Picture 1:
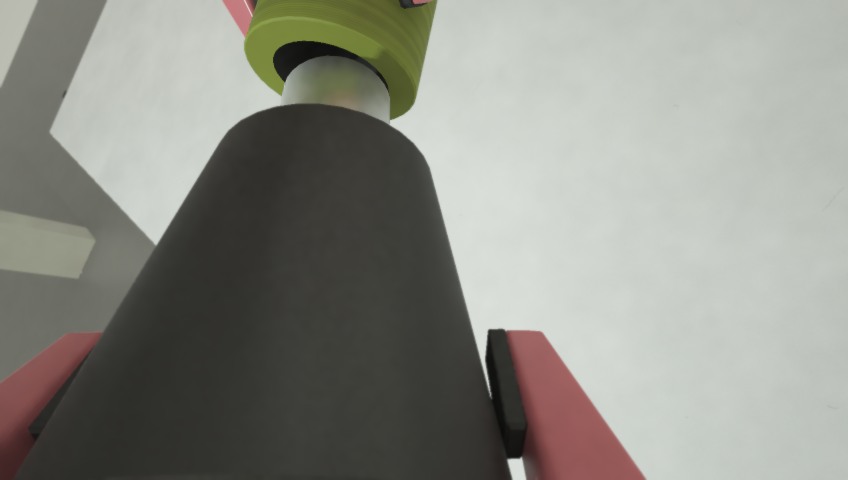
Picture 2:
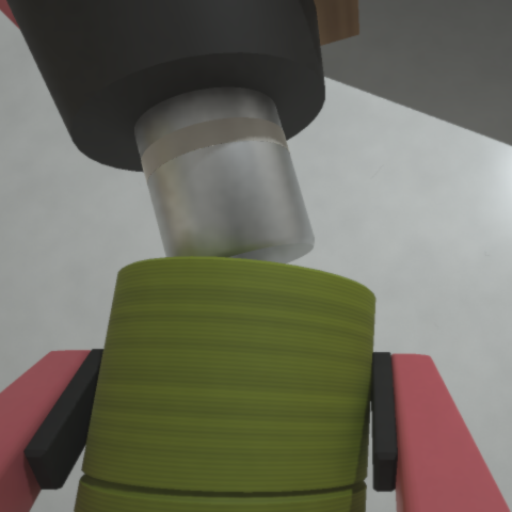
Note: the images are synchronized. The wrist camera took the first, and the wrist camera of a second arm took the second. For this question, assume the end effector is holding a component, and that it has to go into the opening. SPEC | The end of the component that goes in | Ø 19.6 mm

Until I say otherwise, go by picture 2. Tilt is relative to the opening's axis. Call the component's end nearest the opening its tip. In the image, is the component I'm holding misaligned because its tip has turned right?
Yes
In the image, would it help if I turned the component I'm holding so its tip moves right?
No
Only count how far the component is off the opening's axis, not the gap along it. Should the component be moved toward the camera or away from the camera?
toward the camera
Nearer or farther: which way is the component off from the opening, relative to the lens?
Farther
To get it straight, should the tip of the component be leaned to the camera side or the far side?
Lean it 3° to the camera side.
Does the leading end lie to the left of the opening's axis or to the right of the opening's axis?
left
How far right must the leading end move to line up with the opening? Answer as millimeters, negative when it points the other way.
1.0
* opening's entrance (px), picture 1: (331, 79)
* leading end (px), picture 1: (337, 98)
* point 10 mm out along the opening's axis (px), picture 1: (318, 126)
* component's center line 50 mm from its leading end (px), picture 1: (305, 356)
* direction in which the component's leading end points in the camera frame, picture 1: [-0.01, -0.83, 0.55]
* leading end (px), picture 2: (247, 265)
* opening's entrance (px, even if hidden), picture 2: (252, 289)
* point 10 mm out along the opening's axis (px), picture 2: (260, 217)
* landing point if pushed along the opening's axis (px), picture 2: (244, 290)
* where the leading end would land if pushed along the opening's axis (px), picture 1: (342, 82)
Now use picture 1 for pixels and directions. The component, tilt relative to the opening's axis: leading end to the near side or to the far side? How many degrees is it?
far side, 21°
